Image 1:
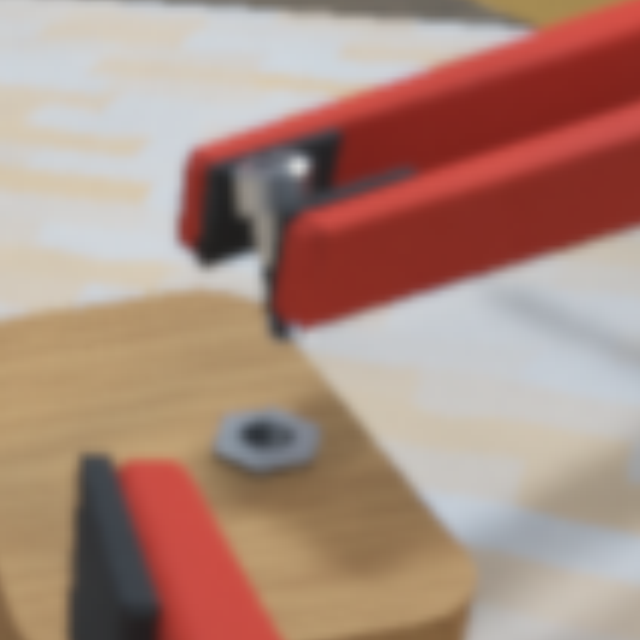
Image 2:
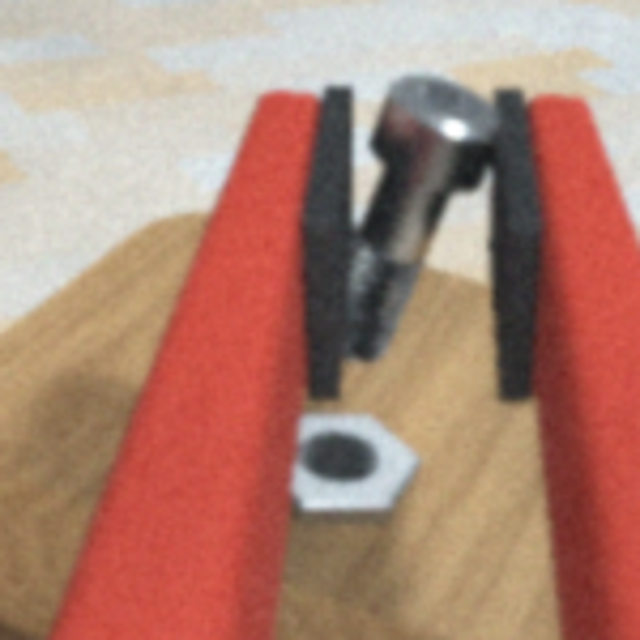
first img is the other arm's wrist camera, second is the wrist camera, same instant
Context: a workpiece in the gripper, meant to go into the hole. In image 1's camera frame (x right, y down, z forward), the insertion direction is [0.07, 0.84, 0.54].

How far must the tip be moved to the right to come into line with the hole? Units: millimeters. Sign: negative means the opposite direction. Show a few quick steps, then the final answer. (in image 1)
Tip at (290, 335), hole at (266, 434)
Gap along the axis ≈ 14.0 mm
Pushed straight in, it lands at (284, 427)
Its miss has a component of 17.1 px to the right
Scale that way ≈ 7.69 px/mm
Offset = 17.1 / 7.69 = 2.2 mm
So: -2.2

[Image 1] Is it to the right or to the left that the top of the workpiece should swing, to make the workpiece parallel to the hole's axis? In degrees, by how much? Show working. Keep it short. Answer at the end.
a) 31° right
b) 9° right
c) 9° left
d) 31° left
Tip at (290, 335)
20 mm back along its center line: (273, 183)
If it were straight, that would be at (299, 191)
The difference has a component of 26.8 px to the left
At about 8.34 px/mm, that's 26.8 / 8.34 = 3.2 mm
Its top leans asin(3.2 / 20) = 9° that way, so its tip points to the right
So: b

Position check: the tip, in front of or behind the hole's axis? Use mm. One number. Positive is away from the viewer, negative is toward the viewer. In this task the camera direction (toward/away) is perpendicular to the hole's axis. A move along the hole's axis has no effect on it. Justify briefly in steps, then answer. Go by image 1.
Image 1: tip at (290, 335), hole at (266, 434)
Image 2: tip at (351, 343), hole at (338, 456)
Let g be the gap along the axis, d the offset away from image 1's camera, and s the offset to the right in image 1
s ≈ 2.2 mm
In image 1 it looks 12.9 mm out along the axis: 0.84 g + 0.54 d = 12.9
In image 2 it looks 9.2 mm out along the axis: 0.79 g - 0.42 d - 0.45 s = 9.2
Solving: g = 14.0 mm, d = 2.1 mm
So: 2.1

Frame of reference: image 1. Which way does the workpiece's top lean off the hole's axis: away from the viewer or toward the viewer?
away
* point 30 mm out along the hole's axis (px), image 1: (278, 228)
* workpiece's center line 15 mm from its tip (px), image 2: (415, 187)
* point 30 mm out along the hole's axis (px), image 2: (372, 149)
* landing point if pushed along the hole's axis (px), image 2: (336, 478)
